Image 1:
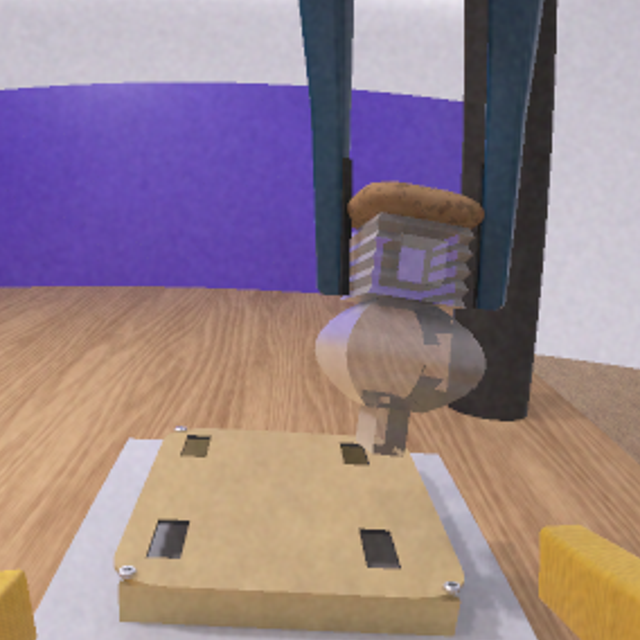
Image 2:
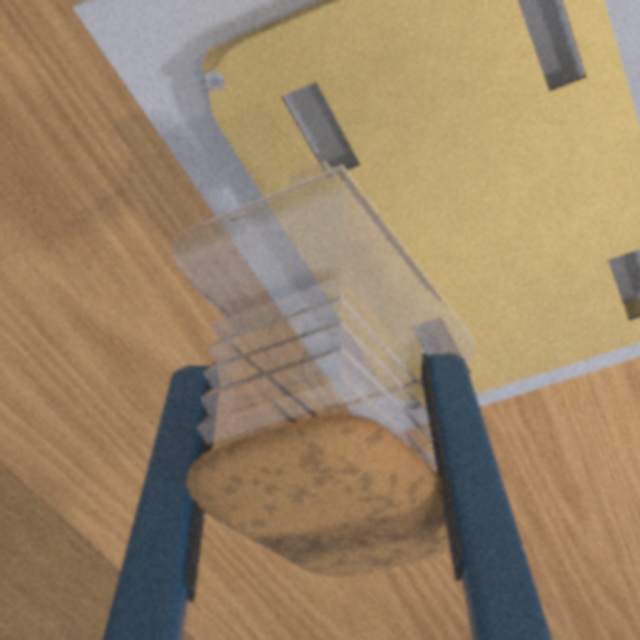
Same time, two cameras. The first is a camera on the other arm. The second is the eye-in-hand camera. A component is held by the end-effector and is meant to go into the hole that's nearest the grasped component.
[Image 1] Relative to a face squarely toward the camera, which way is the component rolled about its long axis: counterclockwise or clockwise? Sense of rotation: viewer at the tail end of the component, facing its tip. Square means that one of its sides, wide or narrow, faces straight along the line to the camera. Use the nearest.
Counterclockwise
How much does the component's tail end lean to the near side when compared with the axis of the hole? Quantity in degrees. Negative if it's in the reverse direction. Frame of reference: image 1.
-11
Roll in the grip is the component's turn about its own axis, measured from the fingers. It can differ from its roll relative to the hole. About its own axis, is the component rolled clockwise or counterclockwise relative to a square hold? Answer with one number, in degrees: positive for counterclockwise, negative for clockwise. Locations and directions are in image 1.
29
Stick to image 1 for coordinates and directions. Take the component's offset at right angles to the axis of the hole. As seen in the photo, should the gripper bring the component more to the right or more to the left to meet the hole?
It should bring it more to the right.
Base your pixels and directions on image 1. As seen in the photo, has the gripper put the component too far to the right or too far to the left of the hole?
It has put it too far to the left.
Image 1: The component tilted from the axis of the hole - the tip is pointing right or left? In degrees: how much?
2° left
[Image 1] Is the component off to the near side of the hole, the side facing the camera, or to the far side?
far
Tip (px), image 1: [378, 449]
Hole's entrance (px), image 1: [379, 548]
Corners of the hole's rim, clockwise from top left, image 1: [358, 528], [389, 530], [401, 569], [367, 567]
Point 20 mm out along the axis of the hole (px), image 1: [386, 482]
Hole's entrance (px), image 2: [322, 131]
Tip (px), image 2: [336, 202]
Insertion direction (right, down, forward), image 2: [-0.04, -0.54, 0.84]
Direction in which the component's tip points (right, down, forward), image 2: [-0.06, -0.70, 0.71]
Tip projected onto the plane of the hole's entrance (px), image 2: [337, 137]
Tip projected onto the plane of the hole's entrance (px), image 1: [368, 542]
